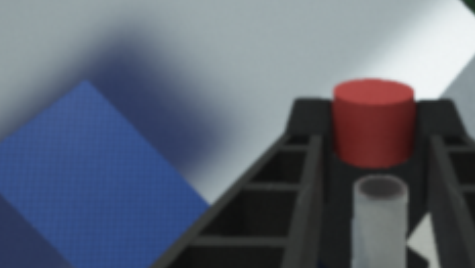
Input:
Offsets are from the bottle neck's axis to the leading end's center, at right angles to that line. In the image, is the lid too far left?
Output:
Yes

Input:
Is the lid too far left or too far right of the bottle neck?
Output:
left
